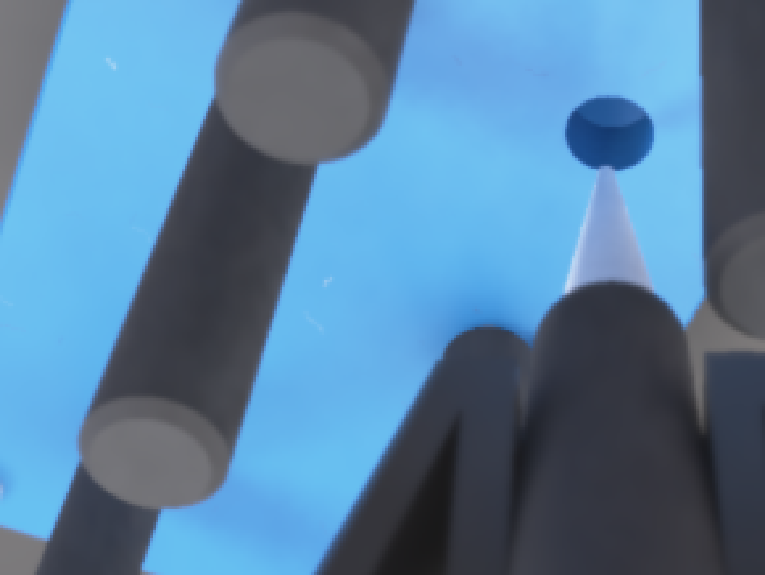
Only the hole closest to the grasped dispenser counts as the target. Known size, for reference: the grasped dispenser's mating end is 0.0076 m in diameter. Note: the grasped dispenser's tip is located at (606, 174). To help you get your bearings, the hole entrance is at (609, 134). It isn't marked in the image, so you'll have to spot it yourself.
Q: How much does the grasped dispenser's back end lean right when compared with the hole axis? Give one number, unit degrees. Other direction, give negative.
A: 1

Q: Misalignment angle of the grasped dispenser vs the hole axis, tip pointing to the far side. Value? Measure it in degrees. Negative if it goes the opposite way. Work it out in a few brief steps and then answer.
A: If it were straight, the grasped dispenser would be seen about 34° from end-on
It's seen about 13° from end-on
Its back end leans 34 - 13 = 21° to the near side, so its tip points to the far side
Answer: 21

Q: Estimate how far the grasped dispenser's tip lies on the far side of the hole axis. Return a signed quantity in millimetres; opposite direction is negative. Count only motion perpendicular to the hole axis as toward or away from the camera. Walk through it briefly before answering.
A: Tip at (606, 174), hole at (609, 134)
Gap along the axis ≈ 10.8 mm
Pushed straight in, it lands at (610, 110)
Its miss has a component of 24.1 px to the near side
Scale that way ≈ 9.08 px/mm
Offset = 24.1 / 9.08 = 2.7 mm
Answer: -2.7
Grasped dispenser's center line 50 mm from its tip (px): (610, 358)
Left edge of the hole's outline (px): (564, 131)
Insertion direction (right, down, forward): [0.03, -0.59, 0.81]
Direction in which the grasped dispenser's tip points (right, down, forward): [-0.01, -0.27, 0.96]
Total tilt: 21 degrees
